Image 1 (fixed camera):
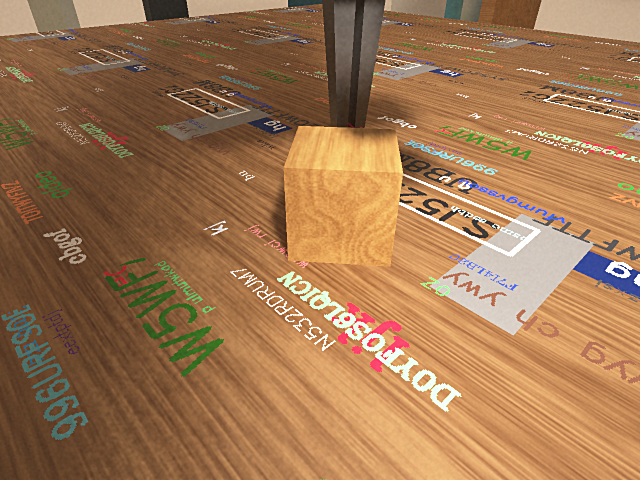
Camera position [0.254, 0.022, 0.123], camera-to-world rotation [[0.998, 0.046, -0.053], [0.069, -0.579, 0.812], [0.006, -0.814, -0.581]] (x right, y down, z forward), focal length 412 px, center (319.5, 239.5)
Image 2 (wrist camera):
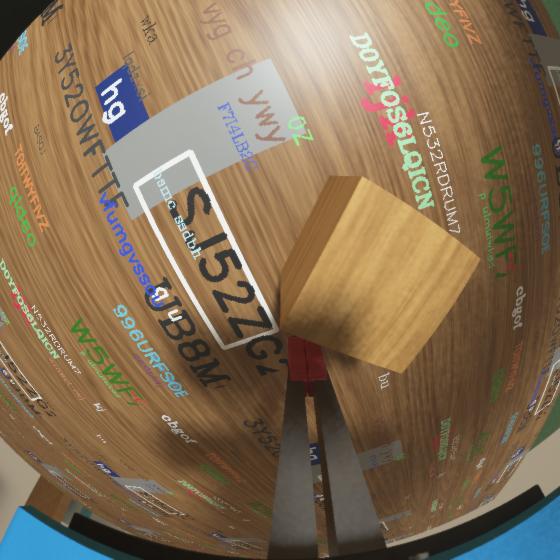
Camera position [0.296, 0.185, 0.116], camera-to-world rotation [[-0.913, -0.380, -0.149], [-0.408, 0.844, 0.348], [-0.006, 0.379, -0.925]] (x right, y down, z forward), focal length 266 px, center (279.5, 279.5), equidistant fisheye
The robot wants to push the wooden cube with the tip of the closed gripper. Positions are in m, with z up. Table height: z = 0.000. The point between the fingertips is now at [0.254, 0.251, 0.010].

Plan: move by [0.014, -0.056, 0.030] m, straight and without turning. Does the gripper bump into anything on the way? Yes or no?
Yes
